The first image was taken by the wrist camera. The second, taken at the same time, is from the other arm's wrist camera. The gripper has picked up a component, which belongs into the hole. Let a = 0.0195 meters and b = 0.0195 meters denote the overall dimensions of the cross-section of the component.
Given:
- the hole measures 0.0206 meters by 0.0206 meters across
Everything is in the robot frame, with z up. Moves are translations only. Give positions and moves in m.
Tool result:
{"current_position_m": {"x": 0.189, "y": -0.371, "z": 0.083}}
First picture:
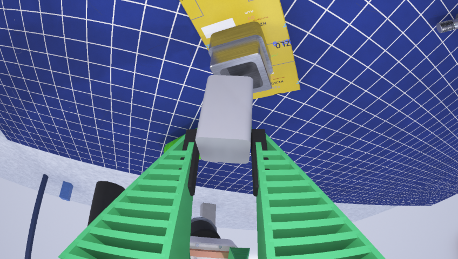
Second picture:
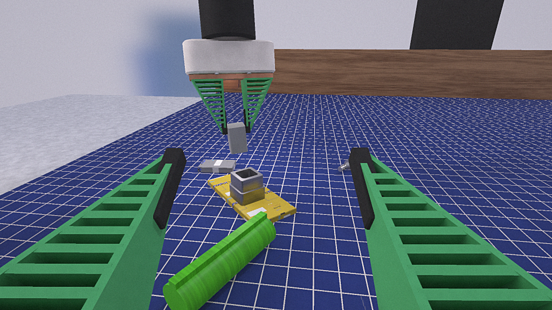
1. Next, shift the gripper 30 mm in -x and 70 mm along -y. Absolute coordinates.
{"x": 0.159, "y": -0.441, "z": 0.083}
